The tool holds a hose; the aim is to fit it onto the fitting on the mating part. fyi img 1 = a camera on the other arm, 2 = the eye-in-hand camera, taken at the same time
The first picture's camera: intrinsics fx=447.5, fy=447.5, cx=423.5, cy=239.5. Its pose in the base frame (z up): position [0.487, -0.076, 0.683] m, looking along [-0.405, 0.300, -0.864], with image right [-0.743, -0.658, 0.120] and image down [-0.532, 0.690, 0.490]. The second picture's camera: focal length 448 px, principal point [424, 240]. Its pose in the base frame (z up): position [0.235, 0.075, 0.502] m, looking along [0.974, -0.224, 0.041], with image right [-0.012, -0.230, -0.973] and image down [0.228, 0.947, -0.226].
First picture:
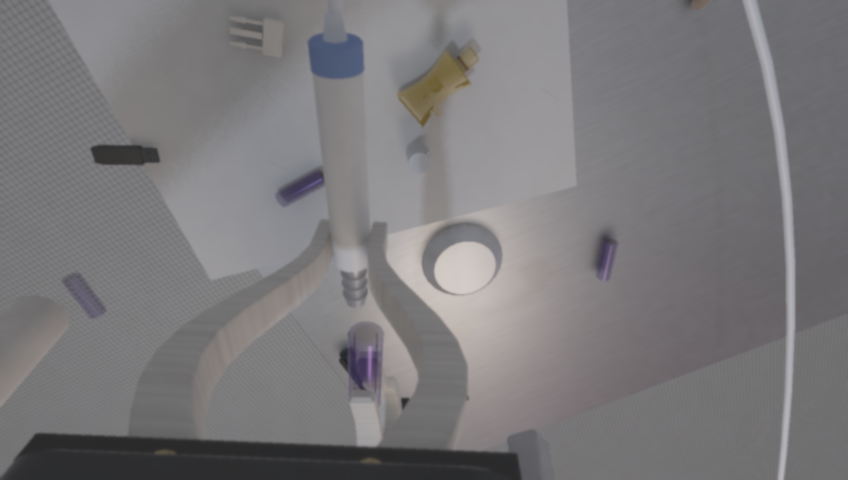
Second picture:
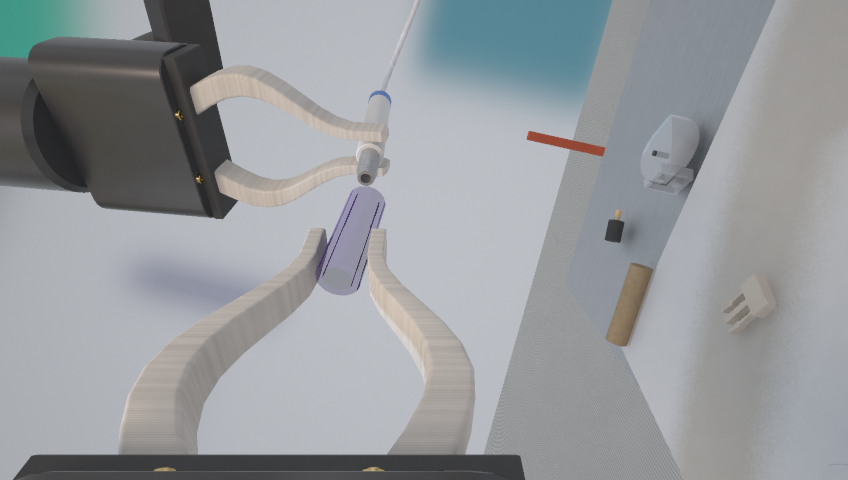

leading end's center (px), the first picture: [365, 333]
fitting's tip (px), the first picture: [356, 300]
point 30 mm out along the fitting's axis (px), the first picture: [359, 348]
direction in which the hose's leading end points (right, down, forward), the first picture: [0.08, -0.84, -0.54]
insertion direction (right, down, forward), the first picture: [0.04, -0.77, -0.64]
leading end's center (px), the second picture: [367, 201]
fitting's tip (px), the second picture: [365, 178]
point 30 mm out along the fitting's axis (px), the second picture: [358, 216]
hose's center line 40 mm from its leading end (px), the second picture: [341, 269]
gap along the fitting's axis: 23.1 mm
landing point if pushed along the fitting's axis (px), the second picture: [371, 173]
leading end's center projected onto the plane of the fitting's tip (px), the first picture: [363, 295]
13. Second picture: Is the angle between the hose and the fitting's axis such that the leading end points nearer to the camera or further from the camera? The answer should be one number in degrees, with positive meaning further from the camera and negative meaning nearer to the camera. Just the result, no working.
-3
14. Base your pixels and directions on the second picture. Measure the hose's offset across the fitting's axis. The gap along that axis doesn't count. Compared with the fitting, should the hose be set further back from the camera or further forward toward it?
Further back
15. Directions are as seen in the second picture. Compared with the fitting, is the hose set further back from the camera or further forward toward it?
Further forward
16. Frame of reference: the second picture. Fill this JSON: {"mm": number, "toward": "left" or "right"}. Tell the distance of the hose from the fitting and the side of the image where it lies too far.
{"mm": 2.2, "toward": "right"}
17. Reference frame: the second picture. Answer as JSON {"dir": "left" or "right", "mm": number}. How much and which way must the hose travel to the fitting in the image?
{"dir": "left", "mm": 2.2}
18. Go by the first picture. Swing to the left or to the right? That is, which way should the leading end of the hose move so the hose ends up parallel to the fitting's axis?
left
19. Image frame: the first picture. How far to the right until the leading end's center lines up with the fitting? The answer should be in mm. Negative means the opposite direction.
-3.0
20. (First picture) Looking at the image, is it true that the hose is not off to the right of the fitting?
No
